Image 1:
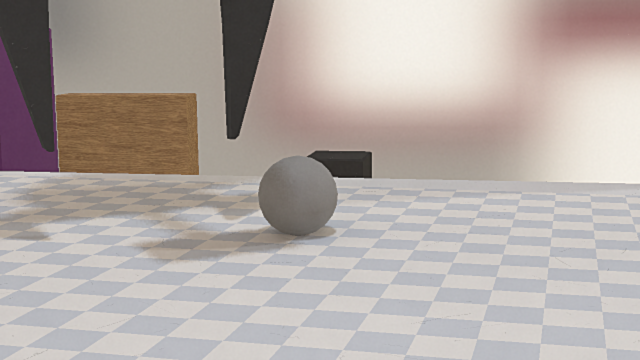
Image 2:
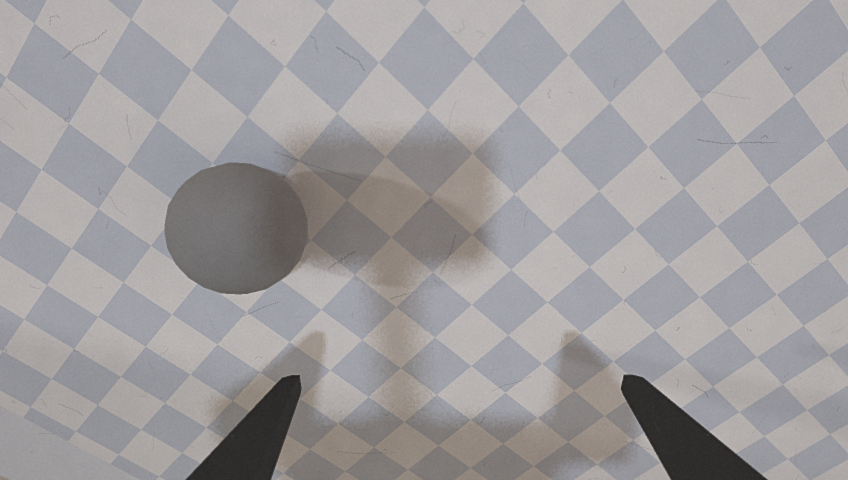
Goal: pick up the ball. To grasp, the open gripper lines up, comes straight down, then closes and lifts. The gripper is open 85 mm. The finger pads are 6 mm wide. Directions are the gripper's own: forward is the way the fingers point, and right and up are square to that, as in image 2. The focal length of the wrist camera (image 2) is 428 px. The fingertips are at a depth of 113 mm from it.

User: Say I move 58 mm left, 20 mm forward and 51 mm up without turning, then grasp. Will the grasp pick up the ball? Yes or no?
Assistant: No

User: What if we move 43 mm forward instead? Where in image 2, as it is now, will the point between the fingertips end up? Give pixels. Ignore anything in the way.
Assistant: [451, 299]

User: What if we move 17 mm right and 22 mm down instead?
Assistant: [520, 444]

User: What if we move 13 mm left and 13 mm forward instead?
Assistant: [413, 351]
